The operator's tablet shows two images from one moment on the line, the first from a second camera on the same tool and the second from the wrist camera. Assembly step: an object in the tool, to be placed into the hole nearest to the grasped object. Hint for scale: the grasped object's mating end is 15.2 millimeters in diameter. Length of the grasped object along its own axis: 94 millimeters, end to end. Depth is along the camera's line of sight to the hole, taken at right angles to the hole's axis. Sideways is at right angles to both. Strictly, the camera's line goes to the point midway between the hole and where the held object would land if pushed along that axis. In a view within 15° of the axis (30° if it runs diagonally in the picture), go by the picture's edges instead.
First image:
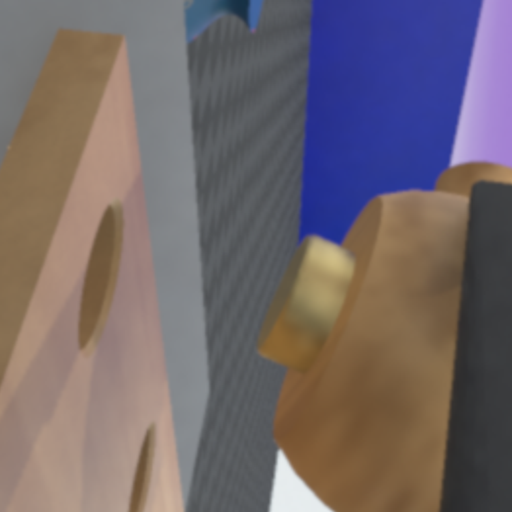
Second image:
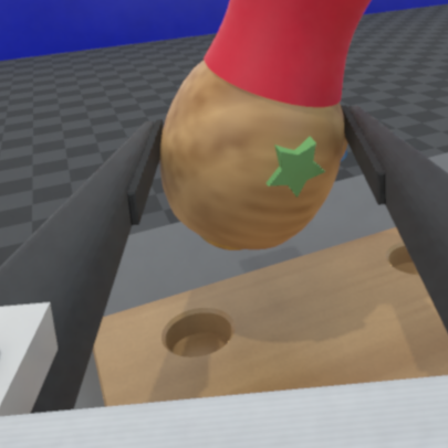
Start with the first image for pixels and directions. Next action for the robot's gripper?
Swing the object's back end 18° up in the image and 10° closer to the camera, pivoting on its tip. Shift the object 11.4 mm closer to the camera. Then push it straight in.
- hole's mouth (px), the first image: (102,275)
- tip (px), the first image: (283,291)
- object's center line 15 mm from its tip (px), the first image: (390,340)
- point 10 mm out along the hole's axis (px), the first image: (190,283)
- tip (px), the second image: (224,231)
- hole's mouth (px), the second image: (198,330)
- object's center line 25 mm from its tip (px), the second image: (253,139)
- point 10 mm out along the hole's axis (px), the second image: (194,292)
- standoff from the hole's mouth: 20.0 mm
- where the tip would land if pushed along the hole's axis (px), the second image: (231,305)
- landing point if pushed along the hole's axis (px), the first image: (122,277)
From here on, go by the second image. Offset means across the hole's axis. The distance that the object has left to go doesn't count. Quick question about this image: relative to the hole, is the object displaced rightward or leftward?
It's displaced rightward.
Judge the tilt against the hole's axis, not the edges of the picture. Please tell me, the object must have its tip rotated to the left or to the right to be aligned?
To the right.
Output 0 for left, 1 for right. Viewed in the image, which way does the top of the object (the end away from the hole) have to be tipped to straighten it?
0
